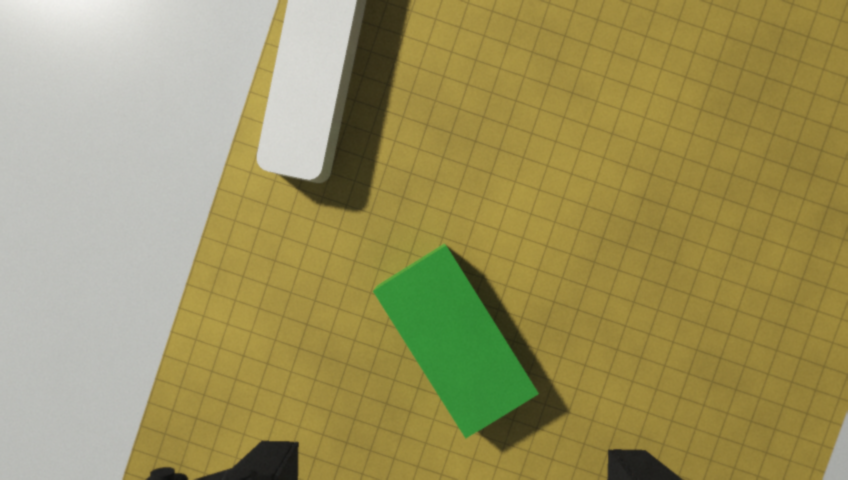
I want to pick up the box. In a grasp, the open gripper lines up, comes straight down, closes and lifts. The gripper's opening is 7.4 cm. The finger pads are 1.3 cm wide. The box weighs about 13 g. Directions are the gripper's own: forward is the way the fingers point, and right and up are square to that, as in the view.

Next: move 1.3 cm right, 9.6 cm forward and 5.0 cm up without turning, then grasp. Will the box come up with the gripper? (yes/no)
no
